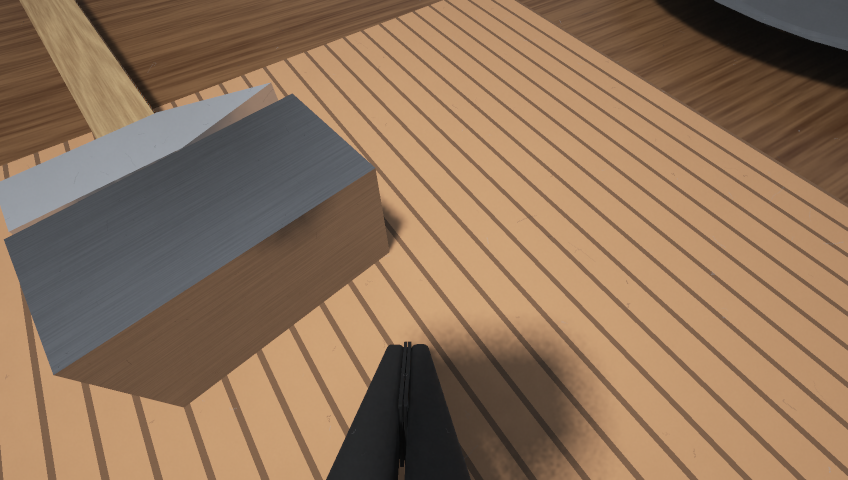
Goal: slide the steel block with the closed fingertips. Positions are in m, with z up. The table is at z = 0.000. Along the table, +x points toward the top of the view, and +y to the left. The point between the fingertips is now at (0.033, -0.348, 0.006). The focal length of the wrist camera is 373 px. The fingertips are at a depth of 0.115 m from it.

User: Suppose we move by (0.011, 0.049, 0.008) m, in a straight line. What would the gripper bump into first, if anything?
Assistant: The steel block
